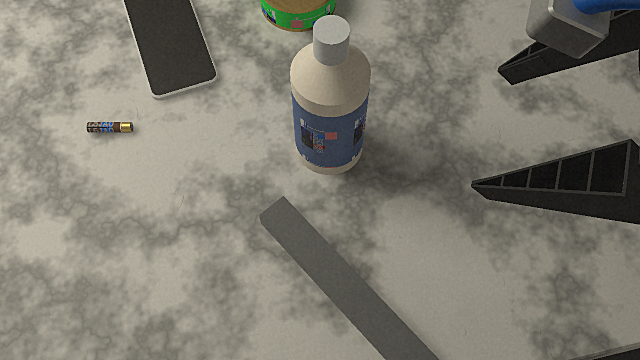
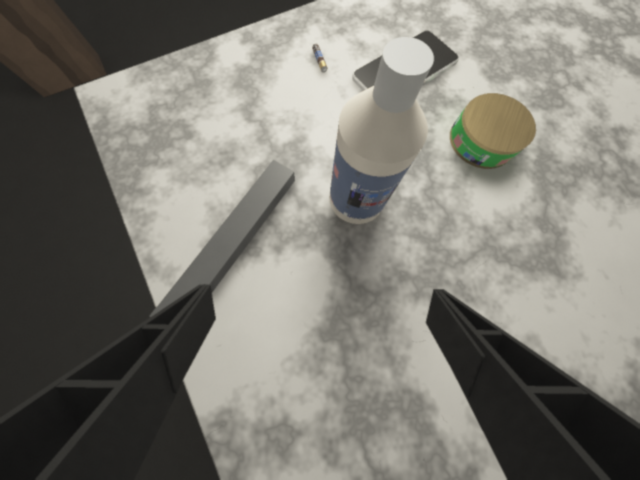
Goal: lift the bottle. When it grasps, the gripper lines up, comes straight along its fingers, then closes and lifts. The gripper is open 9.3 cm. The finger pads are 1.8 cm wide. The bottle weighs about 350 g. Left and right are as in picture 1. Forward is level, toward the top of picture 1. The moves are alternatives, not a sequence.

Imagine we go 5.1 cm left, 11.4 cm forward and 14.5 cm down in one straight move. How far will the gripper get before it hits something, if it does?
All the way

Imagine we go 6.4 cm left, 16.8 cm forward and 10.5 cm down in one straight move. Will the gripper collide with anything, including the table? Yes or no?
No

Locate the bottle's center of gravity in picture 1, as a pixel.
(329, 105)
